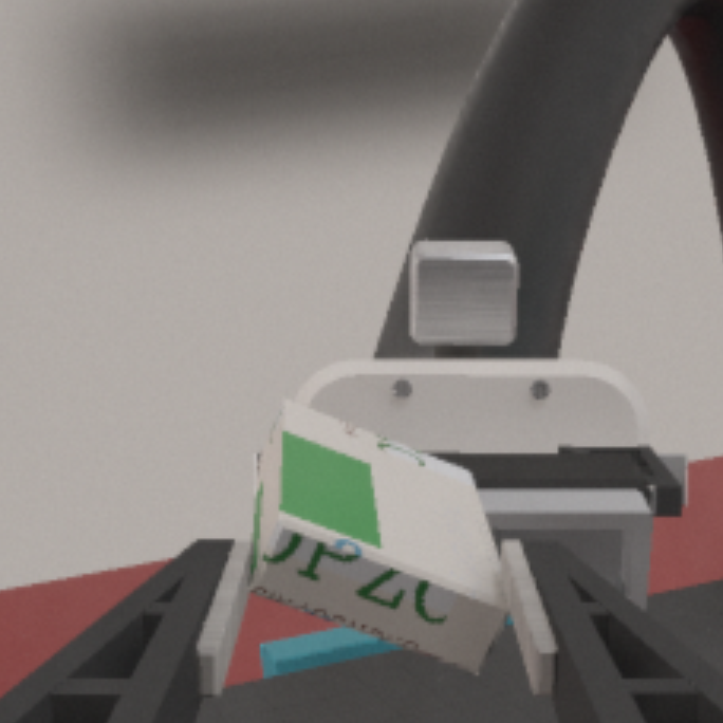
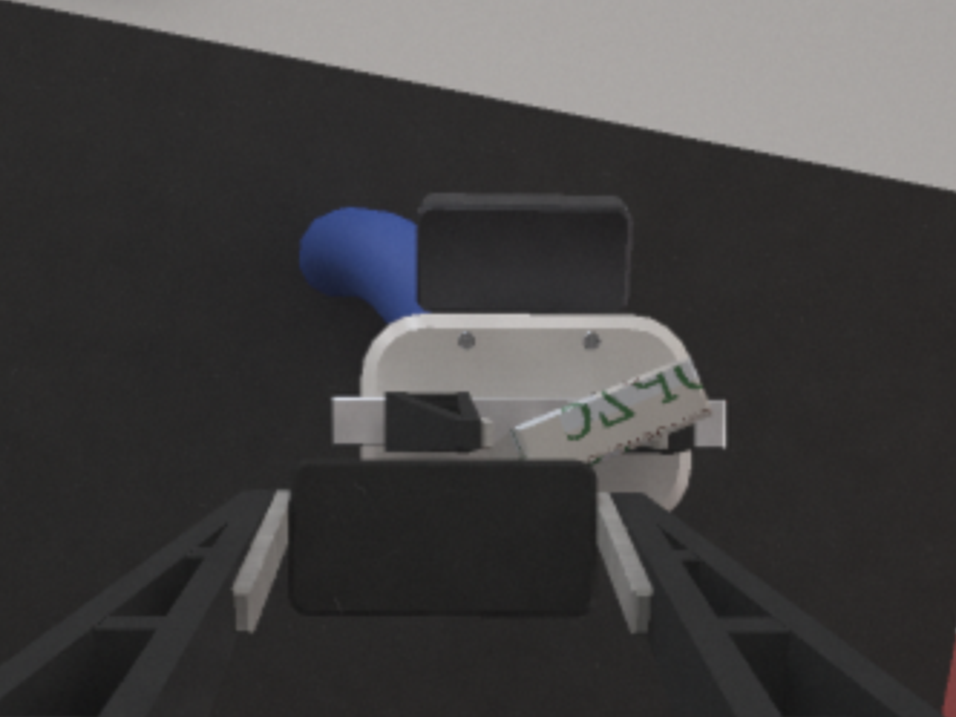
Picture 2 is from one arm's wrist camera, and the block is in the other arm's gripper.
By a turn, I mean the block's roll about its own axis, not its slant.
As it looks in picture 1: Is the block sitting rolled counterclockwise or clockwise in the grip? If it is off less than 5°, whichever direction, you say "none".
clockwise

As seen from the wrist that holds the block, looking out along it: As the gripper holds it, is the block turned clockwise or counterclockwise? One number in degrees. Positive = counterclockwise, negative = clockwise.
-23
